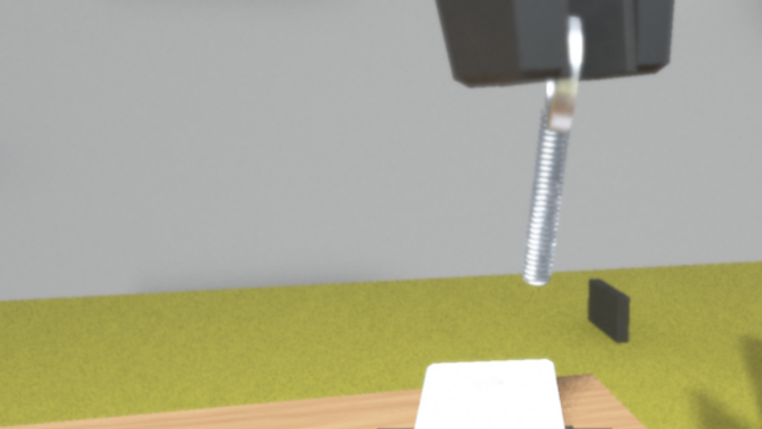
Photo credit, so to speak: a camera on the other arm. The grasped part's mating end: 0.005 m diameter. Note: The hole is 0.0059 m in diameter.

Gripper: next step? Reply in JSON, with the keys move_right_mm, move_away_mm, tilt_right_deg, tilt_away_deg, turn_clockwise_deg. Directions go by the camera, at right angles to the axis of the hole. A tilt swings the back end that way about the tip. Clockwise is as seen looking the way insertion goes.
{"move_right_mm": -8.9, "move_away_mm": 1.1, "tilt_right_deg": -7, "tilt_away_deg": 13, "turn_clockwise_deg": 0}
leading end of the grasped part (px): (535, 278)
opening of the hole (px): (487, 380)
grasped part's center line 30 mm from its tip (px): (557, 104)
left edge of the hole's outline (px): (470, 381)
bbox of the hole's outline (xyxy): [470, 373, 504, 388]
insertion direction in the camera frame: [0.01, 0.95, 0.32]
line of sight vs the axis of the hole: 65 degrees
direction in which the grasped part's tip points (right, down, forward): [-0.12, 0.85, 0.51]
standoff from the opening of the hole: 19 mm
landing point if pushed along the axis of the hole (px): (537, 381)
